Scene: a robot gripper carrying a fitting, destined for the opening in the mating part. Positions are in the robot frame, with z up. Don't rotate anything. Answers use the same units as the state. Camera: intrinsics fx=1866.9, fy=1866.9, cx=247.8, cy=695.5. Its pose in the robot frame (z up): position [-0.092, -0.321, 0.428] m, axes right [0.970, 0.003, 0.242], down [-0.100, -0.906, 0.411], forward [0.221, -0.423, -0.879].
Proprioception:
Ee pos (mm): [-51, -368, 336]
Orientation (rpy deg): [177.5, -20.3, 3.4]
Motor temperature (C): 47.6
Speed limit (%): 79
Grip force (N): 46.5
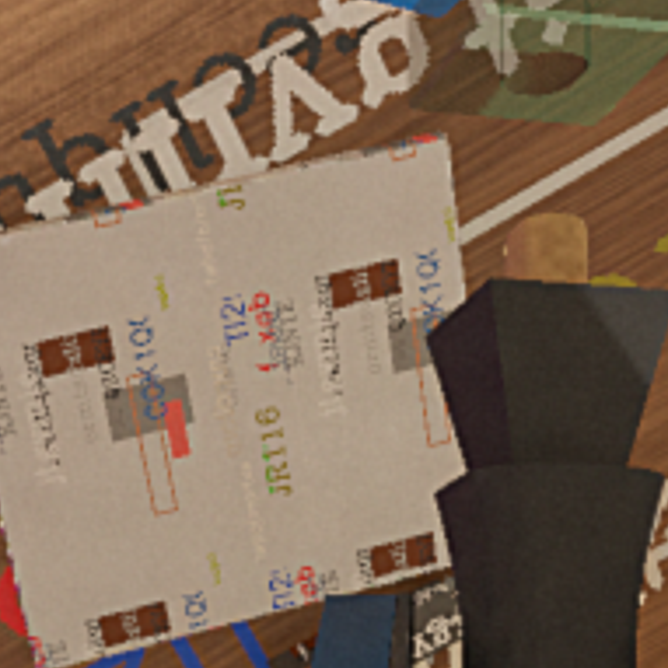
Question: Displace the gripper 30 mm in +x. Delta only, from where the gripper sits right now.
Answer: [30, 0, 0]
